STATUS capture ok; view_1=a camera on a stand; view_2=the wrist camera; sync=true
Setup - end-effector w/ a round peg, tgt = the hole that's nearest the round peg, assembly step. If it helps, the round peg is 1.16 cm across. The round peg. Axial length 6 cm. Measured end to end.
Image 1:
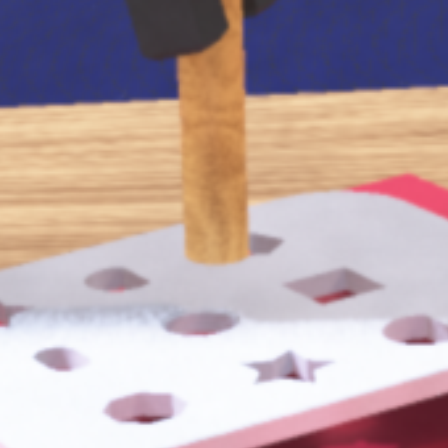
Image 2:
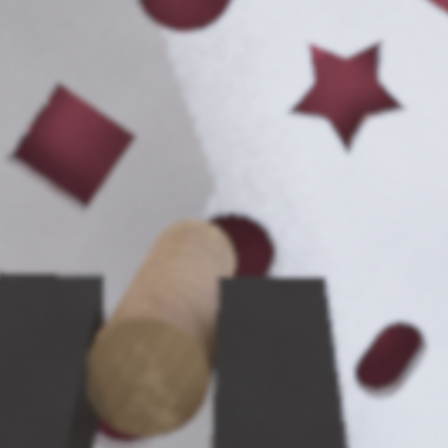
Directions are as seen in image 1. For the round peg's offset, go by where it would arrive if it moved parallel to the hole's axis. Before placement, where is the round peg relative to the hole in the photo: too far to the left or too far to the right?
It's too far to the right.
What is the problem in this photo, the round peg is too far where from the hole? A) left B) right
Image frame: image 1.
B
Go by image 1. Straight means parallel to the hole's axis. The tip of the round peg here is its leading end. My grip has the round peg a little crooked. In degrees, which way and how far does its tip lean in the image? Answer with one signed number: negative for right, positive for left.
2°
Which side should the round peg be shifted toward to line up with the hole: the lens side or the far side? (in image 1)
the lens side
